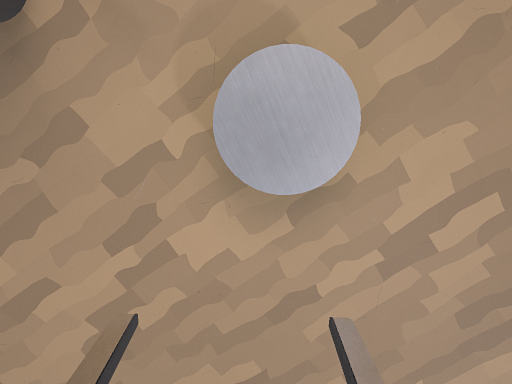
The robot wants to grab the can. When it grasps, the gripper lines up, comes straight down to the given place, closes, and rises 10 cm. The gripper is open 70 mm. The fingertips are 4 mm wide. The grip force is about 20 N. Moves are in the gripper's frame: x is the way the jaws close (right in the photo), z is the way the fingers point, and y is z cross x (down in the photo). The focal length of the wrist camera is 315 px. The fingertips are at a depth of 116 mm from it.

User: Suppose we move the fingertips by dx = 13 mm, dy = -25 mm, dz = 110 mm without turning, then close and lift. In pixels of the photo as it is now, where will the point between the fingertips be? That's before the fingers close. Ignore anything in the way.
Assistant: [263, 177]

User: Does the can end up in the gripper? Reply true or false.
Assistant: false
